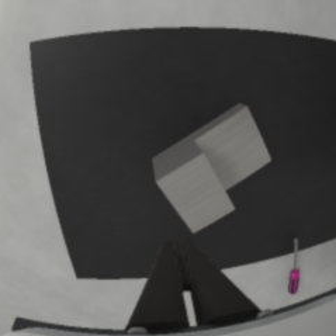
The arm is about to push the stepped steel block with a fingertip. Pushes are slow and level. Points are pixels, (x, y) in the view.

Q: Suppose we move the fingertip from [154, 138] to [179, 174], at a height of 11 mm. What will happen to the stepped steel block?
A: It slides, and turns counterclockwise by about 25° (seen from above).

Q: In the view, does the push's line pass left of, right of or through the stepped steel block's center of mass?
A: Left of it

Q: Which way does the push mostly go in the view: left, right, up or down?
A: down
